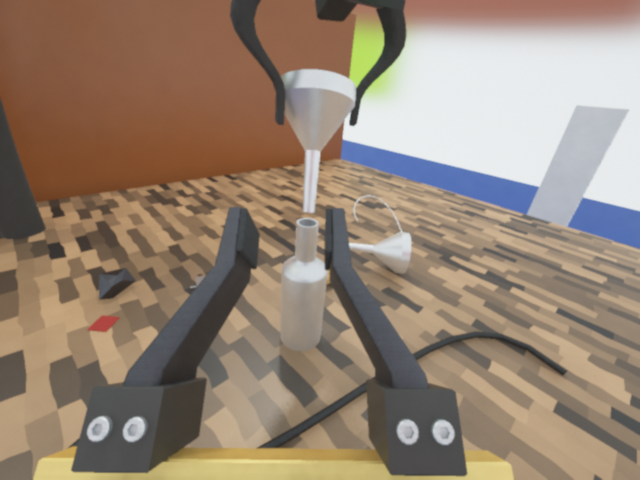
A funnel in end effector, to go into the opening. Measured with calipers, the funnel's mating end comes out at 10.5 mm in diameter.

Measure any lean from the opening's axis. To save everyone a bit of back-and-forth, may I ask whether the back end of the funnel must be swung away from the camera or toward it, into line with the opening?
Toward
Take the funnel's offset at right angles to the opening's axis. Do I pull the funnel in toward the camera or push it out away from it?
Push it out away from the camera, 7.8 mm.
